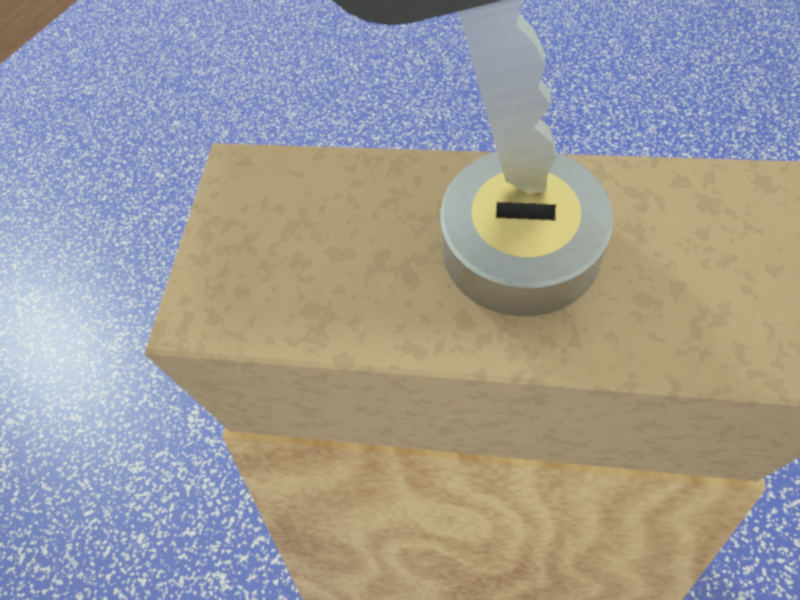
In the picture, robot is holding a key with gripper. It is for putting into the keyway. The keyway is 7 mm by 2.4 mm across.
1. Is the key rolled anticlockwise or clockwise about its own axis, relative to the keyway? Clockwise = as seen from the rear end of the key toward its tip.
anticlockwise
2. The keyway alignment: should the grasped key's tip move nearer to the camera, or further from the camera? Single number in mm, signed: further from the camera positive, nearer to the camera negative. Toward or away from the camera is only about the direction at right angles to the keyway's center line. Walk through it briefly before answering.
Tip at [537, 185], keyway at [525, 211]
Gap along the axis ≈ 0.4 mm
Pushed straight in, it lands at [537, 187]
Its miss has a component of 24.6 px further from the camera
Scale that way ≈ 6.86 px/mm
Offset = 24.6 / 6.86 = 3.6 mm
=> -3.6
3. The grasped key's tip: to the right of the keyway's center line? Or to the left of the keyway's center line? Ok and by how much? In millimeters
right, 0.9 mm
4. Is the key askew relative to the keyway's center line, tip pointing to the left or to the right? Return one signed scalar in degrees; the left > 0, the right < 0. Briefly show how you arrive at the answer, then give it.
Tip at [537, 185]
20 mm back along its center line: [508, 53]
If it were straight, that would be at [557, 50]
The difference has a component of 48.3 px to the left
At about 10.93 px/mm, that's 48.3 / 10.93 = 4.4 mm
Its rear end leans asin(4.4 / 20) = 13° that way, so its tip points to the right
=> -13
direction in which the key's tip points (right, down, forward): [0.31, 0.48, 0.82]
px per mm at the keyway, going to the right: 8.7
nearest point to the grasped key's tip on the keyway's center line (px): [526, 209]
